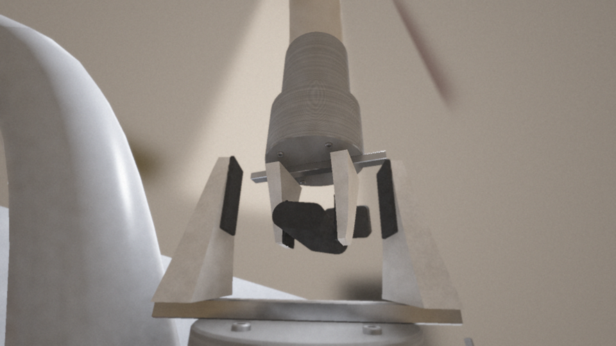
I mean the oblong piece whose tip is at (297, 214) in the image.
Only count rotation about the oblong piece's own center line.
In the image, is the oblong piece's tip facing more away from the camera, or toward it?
Toward
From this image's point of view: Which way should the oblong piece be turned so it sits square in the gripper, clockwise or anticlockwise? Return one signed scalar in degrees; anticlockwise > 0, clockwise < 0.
10
